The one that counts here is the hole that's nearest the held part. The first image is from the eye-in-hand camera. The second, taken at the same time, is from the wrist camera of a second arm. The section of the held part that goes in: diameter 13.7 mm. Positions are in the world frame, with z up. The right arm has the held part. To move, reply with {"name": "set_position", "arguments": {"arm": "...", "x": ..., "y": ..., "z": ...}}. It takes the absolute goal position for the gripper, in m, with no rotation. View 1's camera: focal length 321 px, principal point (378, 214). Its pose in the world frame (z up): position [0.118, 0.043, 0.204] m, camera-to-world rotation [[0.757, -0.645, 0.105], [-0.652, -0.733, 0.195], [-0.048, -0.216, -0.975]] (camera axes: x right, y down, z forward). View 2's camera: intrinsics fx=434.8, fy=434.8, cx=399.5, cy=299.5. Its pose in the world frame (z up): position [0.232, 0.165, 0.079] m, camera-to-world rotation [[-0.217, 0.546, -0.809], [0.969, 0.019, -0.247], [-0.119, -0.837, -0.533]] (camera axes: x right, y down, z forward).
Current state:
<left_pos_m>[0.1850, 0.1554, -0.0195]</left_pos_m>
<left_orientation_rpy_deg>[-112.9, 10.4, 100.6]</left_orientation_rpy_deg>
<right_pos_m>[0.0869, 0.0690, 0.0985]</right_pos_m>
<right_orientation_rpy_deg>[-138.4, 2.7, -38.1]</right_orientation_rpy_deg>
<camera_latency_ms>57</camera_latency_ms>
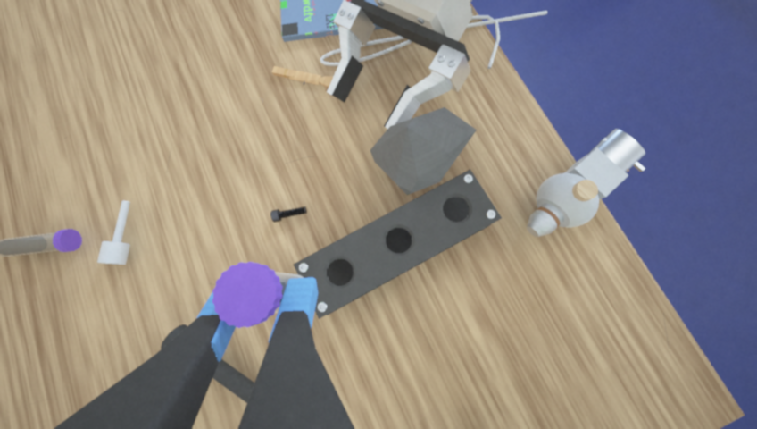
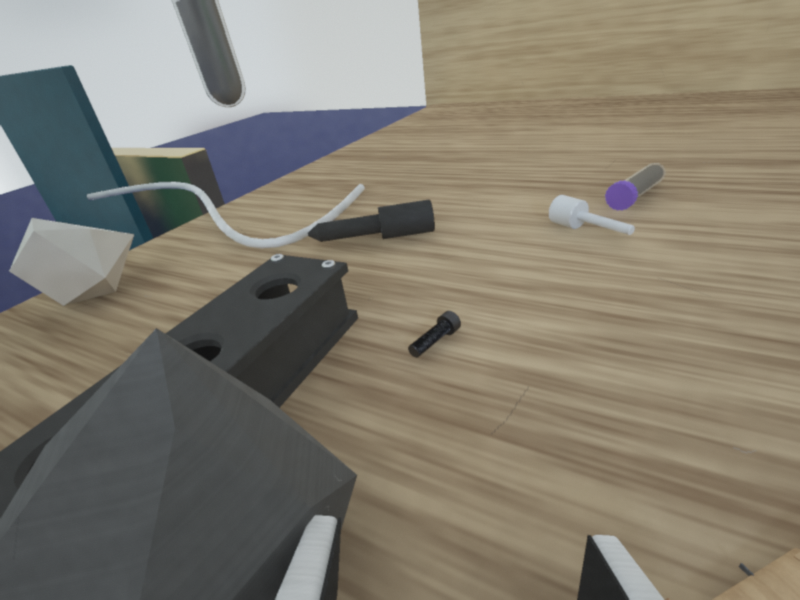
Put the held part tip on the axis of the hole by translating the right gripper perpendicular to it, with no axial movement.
{"name": "set_position", "arguments": {"arm": "right", "x": 0.0994, "y": 0.0724, "z": 0.0985}}
